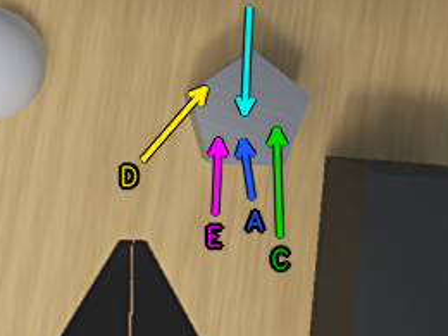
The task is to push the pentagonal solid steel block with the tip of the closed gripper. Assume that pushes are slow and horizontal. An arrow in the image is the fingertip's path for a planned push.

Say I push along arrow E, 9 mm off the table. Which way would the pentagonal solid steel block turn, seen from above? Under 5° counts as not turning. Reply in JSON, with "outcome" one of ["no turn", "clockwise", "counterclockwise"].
{"outcome": "clockwise"}
